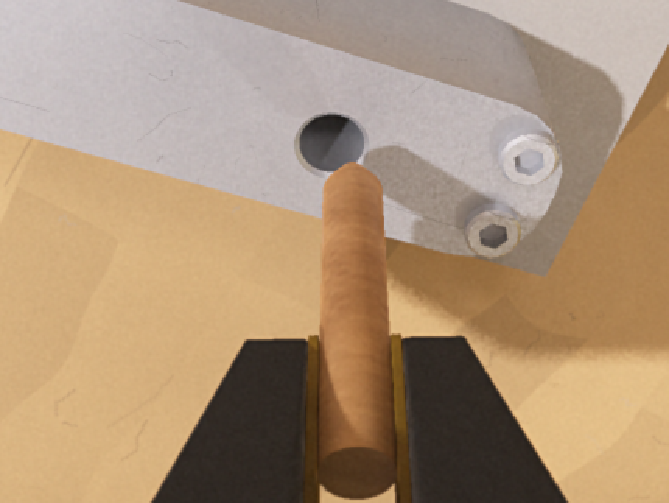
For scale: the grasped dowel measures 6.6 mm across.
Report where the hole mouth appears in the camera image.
[331, 146]
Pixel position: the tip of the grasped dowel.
[352, 171]
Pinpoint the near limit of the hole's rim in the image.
[331, 116]
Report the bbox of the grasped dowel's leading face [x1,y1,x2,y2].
[340, 161, 364, 181]
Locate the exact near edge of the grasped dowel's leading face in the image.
[352, 161]
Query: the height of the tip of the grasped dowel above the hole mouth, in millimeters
5 mm
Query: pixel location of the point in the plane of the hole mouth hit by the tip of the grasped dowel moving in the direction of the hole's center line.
[351, 149]
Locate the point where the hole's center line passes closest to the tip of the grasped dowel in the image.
[331, 167]
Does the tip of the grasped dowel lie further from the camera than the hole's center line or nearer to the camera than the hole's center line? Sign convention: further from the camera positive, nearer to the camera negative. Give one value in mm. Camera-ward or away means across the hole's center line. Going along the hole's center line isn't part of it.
1
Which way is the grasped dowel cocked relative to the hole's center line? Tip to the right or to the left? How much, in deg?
0°
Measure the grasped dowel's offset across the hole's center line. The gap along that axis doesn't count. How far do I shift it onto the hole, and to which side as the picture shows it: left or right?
2 mm to the left
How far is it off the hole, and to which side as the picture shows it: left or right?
2 mm to the right
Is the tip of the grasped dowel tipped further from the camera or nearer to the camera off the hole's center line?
Nearer
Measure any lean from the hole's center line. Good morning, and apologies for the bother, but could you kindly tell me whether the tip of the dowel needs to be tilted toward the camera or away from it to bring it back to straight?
Away
